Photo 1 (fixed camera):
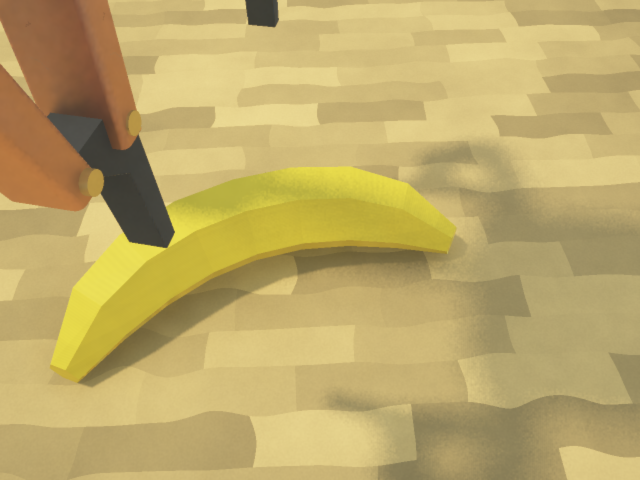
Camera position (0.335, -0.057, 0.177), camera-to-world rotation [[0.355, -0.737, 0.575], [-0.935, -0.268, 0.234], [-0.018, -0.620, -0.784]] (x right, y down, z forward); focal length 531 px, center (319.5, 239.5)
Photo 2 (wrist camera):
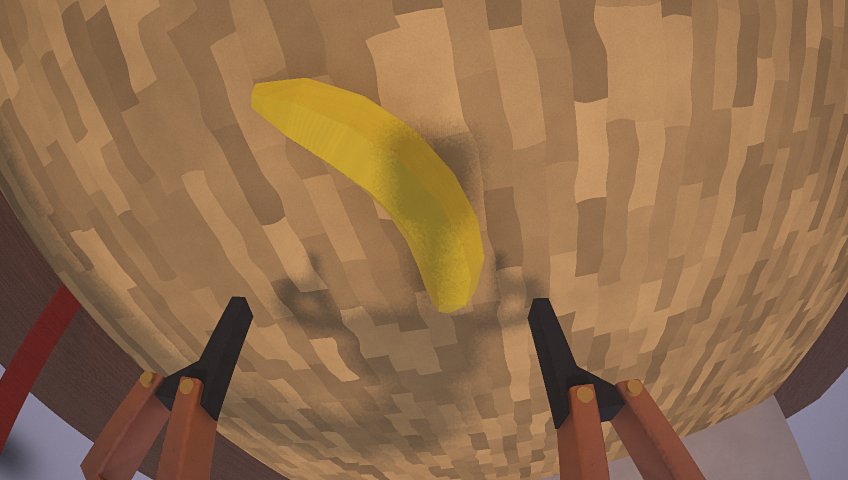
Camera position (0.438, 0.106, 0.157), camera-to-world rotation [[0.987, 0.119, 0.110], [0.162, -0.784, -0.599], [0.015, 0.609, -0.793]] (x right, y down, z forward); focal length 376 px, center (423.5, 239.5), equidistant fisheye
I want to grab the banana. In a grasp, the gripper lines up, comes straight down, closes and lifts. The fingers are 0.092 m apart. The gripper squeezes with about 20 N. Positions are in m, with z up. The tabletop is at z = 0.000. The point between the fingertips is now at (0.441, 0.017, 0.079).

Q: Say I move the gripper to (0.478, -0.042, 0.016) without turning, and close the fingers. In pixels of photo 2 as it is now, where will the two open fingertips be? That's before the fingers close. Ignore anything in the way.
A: (364, 301) and (528, 299)

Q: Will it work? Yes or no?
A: No
